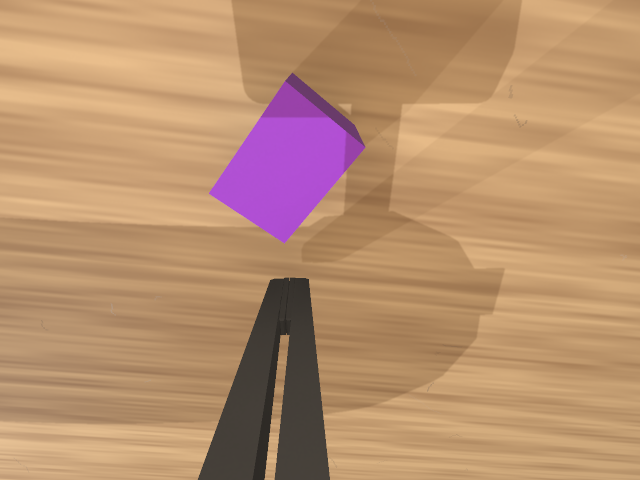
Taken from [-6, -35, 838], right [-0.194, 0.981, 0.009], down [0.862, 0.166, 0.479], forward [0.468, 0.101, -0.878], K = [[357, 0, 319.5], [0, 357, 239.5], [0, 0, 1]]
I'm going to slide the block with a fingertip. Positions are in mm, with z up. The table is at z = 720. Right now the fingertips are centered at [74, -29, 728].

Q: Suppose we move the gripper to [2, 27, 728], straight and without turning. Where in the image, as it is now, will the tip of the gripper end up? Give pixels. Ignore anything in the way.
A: [516, 120]

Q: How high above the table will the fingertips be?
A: 8 mm

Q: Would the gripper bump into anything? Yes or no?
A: No

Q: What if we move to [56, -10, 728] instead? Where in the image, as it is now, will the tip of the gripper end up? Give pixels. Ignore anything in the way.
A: [352, 252]

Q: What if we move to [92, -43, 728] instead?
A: [249, 316]
